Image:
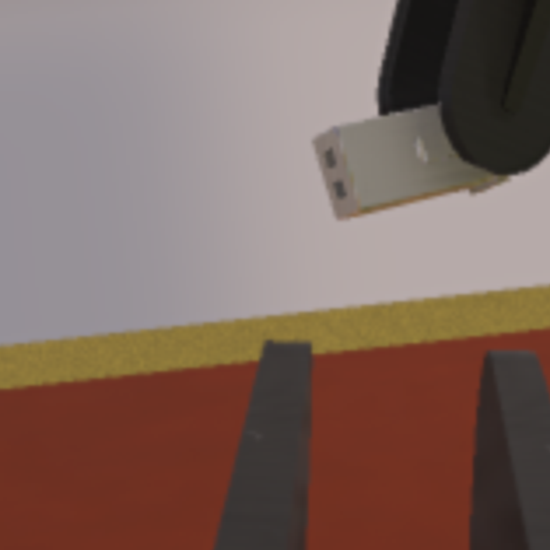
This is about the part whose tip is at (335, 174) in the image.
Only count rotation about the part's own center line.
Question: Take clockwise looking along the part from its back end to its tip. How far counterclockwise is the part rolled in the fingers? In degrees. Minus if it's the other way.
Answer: -18
